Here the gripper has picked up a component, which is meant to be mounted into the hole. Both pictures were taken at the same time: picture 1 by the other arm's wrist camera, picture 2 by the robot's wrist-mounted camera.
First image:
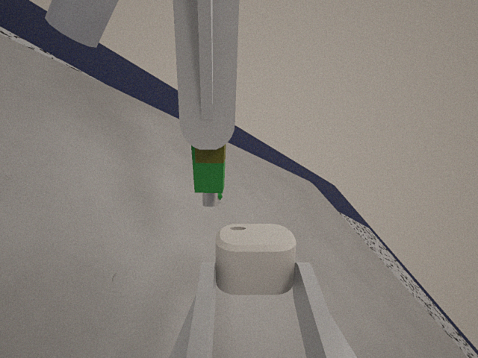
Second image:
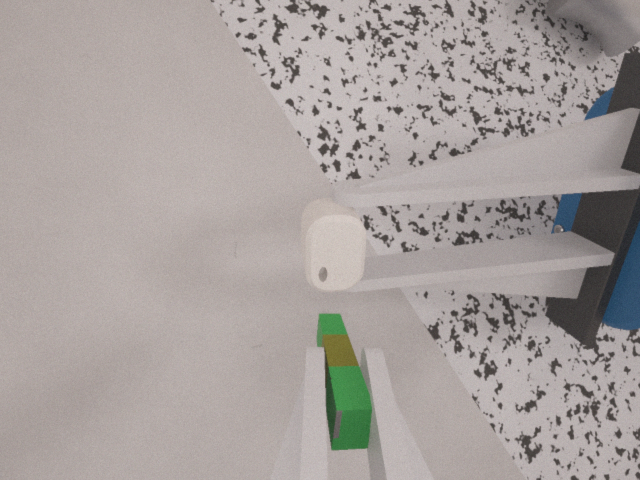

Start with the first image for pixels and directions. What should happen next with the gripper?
Roll the component 3.4° counterclockwise, as seen from its tail end. Move the component 9 mm right. Then guide it straight in.

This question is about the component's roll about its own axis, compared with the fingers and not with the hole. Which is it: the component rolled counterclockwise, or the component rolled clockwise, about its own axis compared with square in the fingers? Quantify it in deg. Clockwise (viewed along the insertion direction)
3.4° clockwise

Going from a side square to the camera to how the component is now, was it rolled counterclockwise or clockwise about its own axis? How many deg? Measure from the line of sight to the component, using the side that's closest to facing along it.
Unclear from this view: somewhere between 22.0° clockwise and 9.0° counterclockwise. I'd look again from closer, or from another side.

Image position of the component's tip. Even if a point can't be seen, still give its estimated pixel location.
(210, 205)

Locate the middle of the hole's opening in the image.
(237, 228)

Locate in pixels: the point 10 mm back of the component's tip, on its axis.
(209, 175)

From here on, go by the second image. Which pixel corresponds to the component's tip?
(325, 315)

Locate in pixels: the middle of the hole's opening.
(323, 274)

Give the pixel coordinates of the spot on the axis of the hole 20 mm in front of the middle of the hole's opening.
(333, 314)

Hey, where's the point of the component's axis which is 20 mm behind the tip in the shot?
(337, 364)

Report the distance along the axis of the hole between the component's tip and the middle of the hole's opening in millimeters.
8 mm

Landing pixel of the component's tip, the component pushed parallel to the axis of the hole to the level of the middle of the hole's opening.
(321, 300)

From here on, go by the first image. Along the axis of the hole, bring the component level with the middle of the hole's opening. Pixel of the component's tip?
(210, 228)

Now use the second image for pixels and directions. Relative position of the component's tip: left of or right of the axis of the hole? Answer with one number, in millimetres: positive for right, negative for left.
-2

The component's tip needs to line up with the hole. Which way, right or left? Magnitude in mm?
2 mm right
